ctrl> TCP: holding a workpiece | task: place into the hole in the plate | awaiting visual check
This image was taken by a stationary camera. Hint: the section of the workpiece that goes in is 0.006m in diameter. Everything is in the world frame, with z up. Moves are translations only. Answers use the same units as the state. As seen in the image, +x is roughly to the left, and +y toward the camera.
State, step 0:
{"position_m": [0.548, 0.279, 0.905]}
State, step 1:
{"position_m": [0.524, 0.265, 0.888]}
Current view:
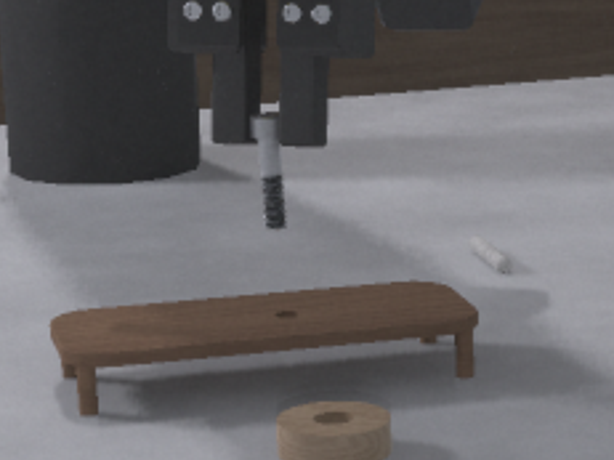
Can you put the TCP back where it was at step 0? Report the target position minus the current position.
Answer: [0.024, 0.014, 0.017]
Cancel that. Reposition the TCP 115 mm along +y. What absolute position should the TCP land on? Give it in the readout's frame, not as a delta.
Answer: [0.524, 0.380, 0.888]
